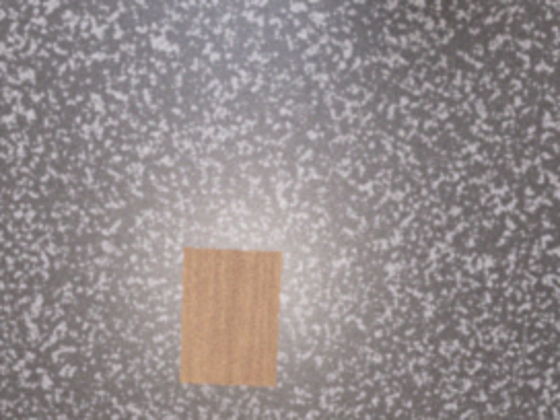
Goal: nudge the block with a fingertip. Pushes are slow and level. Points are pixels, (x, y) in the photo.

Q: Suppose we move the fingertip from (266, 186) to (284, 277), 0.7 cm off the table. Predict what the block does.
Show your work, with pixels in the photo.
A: In the photo, it goes mostly down.
The center of mass is at (231, 316).
The push's line passes right of the center of mass.
Pushing down, right of the center of mass, turns it clockwise.
Answer: It slides, and turns clockwise by about 20° (seen from above).
